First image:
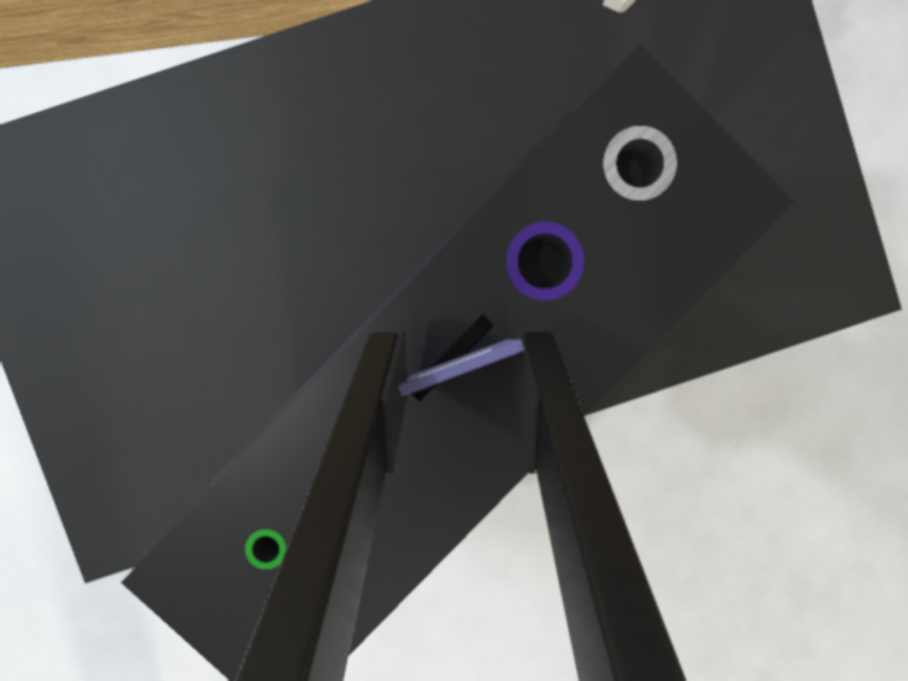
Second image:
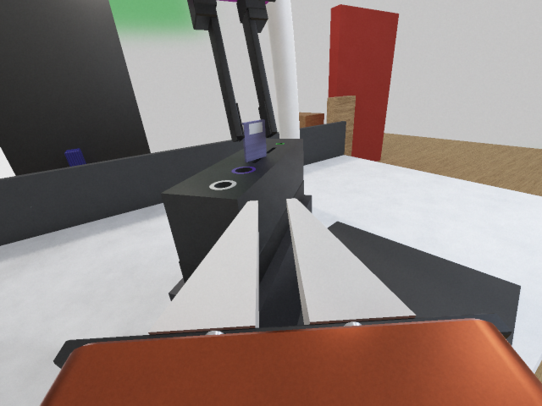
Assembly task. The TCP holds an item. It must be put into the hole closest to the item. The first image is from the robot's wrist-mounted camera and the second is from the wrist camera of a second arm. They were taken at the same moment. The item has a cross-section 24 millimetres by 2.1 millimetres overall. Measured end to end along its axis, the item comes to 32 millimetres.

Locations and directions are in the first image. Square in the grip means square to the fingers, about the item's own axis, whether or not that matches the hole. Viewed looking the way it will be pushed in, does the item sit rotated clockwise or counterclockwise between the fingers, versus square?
counterclockwise

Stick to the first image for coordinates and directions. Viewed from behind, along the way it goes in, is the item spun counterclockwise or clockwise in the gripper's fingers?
counterclockwise

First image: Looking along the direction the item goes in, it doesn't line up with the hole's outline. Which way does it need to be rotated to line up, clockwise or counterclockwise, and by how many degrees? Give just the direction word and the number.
counterclockwise 25

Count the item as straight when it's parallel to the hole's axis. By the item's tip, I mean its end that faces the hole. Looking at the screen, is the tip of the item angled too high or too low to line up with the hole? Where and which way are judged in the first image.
Too low

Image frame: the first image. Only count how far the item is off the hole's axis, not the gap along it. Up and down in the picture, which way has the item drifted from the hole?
Down

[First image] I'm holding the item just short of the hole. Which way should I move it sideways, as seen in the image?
Left.
